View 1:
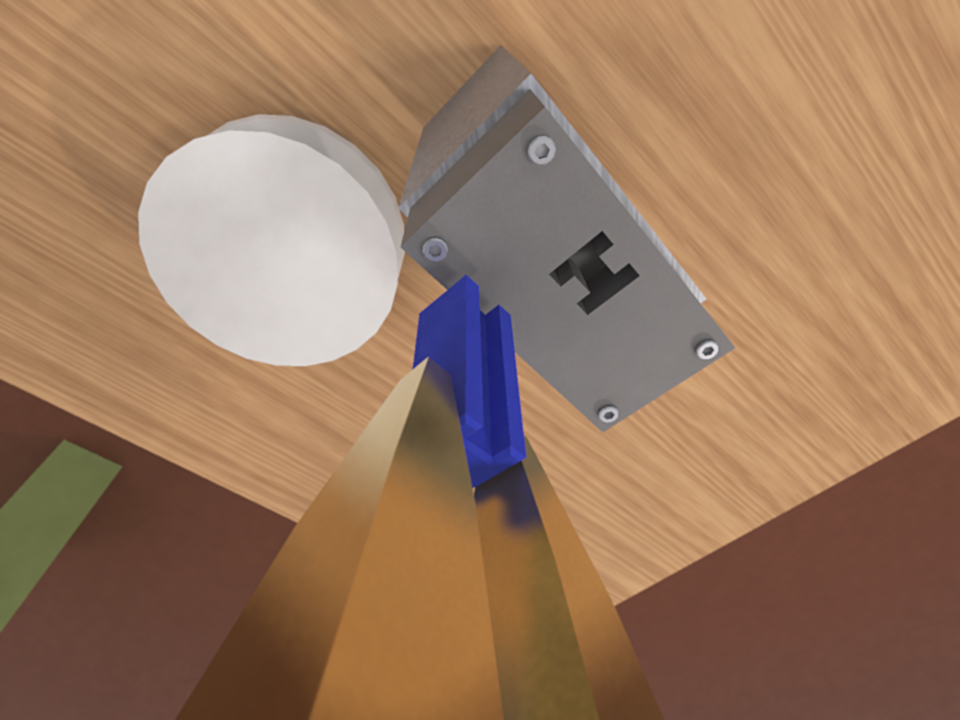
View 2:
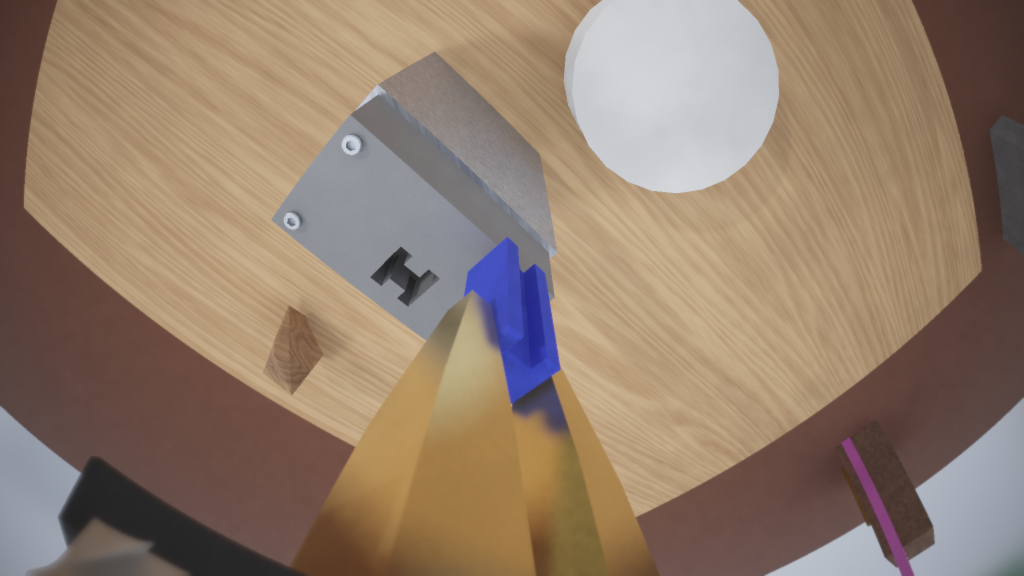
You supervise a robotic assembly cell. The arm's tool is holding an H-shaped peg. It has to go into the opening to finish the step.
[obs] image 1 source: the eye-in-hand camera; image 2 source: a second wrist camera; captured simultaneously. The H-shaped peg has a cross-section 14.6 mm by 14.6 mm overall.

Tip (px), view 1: [465, 311]
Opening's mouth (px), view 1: [594, 275]
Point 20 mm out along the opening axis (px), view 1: [616, 318]
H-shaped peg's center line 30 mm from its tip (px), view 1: [464, 407]
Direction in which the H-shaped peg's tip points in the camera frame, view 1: [-0.01, -0.64, 0.77]
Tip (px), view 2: [506, 270]
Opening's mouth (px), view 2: [404, 277]
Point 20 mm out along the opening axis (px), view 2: [389, 321]
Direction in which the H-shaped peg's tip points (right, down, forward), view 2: [-0.01, -0.48, 0.88]
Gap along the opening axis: 6 mm
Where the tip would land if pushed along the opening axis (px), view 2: [506, 259]
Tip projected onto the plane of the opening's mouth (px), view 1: [464, 299]
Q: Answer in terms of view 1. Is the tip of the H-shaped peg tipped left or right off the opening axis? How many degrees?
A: Right, 2°
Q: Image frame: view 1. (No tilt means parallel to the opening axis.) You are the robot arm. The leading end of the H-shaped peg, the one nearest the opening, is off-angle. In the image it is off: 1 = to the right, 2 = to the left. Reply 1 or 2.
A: 1
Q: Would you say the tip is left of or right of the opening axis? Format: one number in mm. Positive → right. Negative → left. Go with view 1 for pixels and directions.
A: -30
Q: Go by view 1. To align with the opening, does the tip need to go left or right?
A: Right
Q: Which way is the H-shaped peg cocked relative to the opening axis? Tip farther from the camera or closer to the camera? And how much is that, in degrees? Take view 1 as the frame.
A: Closer, 6°
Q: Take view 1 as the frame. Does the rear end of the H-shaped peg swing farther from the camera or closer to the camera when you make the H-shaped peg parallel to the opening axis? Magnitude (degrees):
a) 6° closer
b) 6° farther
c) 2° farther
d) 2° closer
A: a
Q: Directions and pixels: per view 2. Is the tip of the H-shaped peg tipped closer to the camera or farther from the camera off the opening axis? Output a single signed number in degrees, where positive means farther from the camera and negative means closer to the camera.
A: 6
